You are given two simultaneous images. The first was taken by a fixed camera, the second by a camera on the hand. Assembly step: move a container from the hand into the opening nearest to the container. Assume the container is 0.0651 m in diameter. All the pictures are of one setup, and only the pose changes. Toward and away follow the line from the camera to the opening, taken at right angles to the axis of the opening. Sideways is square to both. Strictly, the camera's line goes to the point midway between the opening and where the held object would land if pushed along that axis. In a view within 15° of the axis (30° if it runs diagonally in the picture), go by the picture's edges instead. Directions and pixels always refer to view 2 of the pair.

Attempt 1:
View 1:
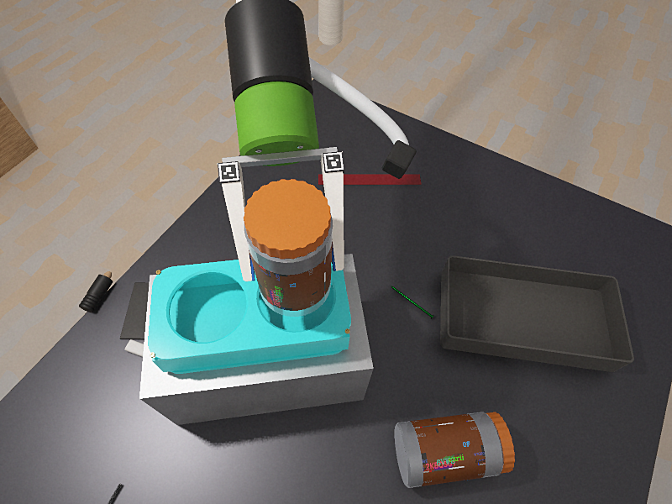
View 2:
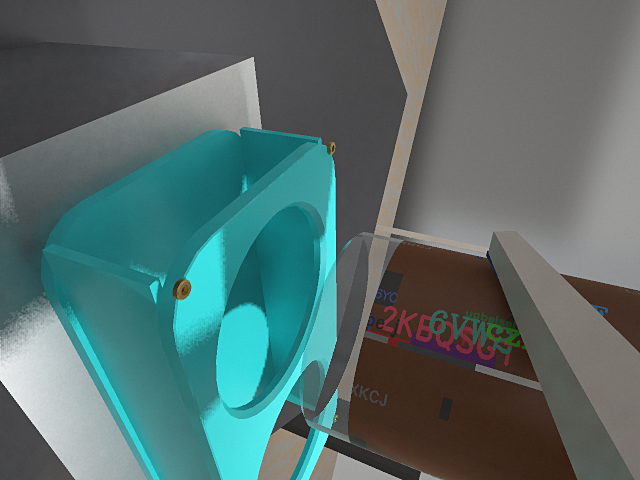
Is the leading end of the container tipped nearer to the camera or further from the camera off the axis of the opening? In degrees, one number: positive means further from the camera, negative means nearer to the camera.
0

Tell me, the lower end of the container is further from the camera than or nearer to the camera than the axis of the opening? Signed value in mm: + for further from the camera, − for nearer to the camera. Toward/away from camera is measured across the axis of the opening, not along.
0.0

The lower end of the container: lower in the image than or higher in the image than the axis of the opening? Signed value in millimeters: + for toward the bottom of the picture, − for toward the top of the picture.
-0.1
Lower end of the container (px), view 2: (339, 325)
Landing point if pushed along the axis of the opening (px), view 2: (283, 308)
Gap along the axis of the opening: 21.5 mm

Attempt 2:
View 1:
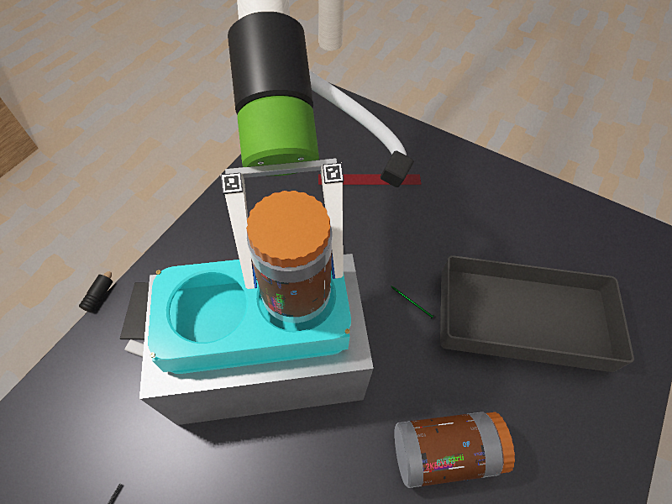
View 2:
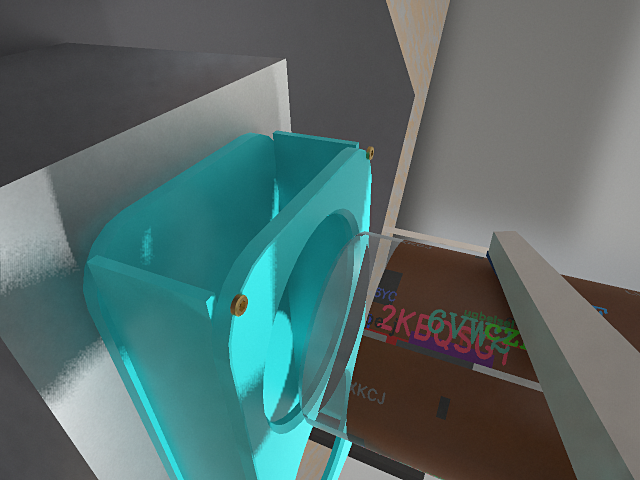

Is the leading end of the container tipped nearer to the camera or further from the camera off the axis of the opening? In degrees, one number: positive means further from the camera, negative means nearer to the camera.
0

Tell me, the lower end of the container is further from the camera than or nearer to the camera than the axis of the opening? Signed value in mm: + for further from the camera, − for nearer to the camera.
0.0

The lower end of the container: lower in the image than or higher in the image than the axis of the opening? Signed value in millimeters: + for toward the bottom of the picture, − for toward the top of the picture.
0.0
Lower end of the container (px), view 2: (339, 324)
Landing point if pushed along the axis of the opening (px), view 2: (322, 318)
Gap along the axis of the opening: 6.6 mm

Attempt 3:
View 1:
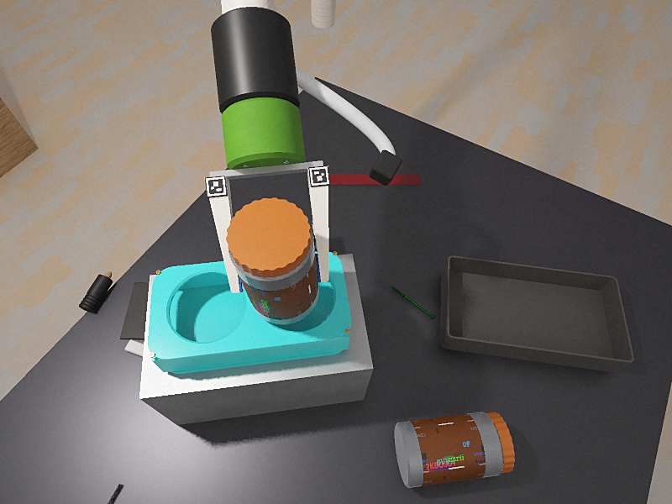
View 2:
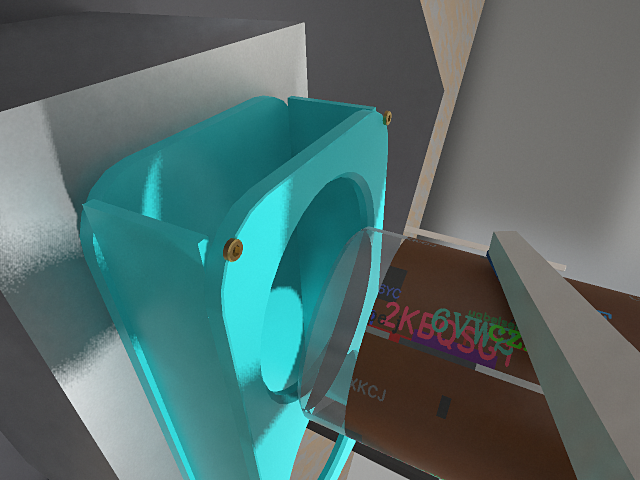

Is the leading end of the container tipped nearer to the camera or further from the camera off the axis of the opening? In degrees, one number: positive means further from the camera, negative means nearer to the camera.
-4

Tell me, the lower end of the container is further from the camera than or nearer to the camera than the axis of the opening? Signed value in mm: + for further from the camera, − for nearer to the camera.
7.0

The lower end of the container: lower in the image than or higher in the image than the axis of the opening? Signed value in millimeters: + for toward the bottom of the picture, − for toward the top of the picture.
8.3
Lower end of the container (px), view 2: (340, 318)
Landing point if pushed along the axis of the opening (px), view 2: (327, 314)
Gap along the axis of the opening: 4.7 mm

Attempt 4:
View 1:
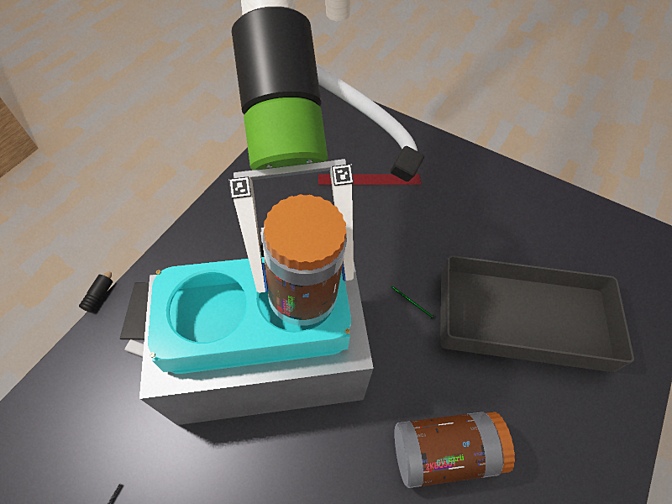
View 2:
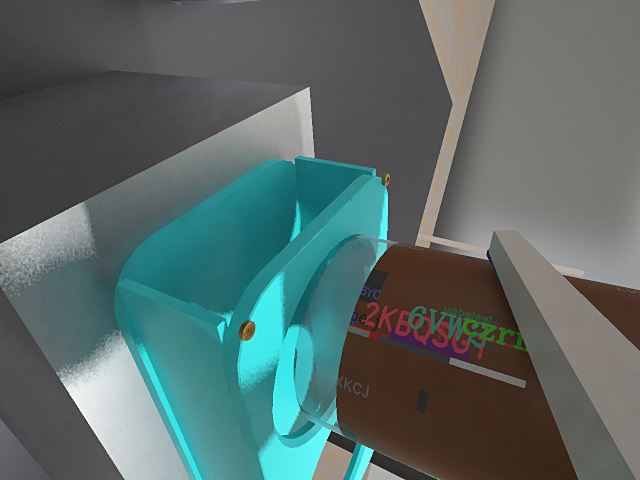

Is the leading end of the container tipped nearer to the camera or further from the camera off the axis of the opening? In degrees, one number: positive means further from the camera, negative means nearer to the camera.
3

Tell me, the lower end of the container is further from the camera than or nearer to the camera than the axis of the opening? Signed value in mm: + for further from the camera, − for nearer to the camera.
-3.4

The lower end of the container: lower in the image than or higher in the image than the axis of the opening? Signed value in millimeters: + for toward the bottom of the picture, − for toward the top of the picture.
-5.1
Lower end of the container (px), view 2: (341, 325)
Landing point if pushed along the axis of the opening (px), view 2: (336, 323)
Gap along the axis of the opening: 2.1 mm

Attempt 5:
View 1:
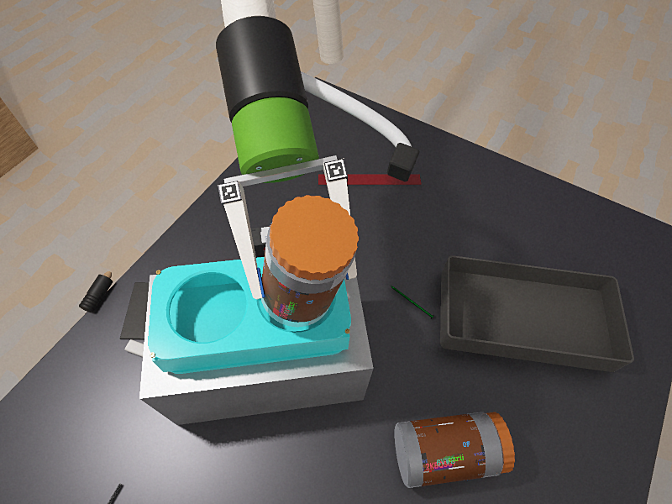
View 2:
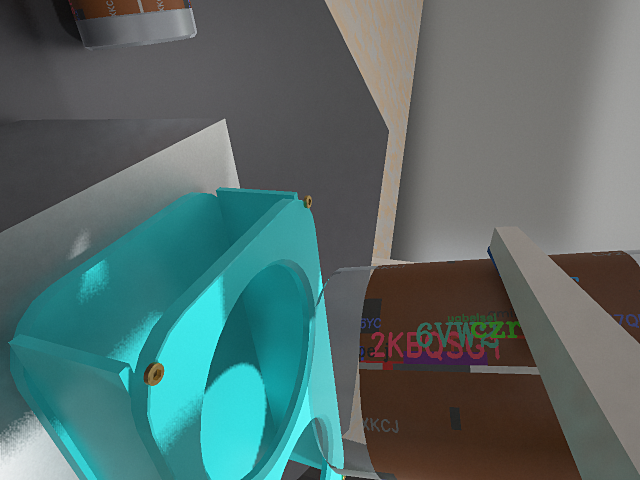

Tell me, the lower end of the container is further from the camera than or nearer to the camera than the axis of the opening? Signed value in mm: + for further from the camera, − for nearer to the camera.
5.8

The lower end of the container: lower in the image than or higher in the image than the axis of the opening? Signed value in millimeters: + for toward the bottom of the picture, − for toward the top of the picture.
-7.3
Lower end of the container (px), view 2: (343, 364)
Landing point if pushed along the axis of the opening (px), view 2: (283, 351)
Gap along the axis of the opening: 22.4 mm

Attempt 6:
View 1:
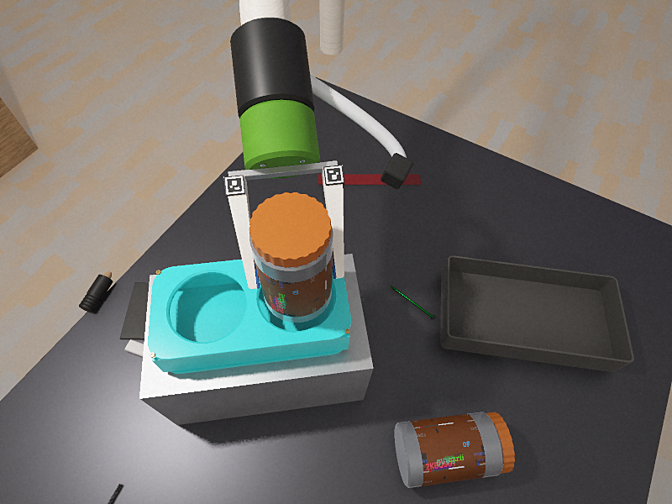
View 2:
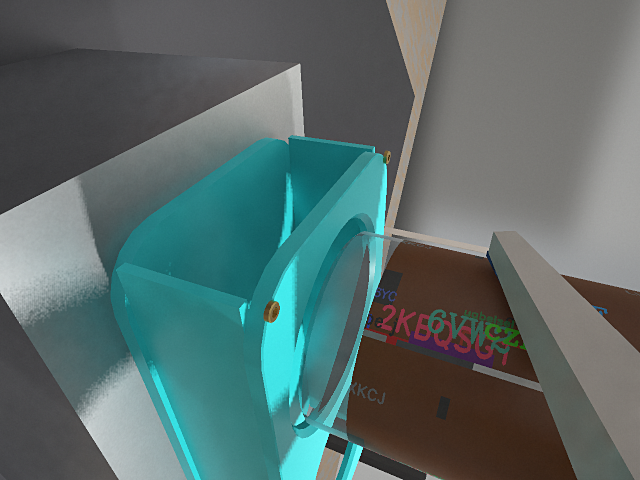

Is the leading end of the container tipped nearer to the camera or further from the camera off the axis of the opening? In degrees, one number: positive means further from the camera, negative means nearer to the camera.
0

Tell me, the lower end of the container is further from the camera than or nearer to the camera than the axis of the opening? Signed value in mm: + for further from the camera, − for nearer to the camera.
-2.9

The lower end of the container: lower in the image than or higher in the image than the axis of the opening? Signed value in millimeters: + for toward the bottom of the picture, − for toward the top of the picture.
0.7
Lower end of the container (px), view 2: (339, 324)
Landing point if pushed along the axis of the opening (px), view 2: (338, 323)
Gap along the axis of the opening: 0.4 mm
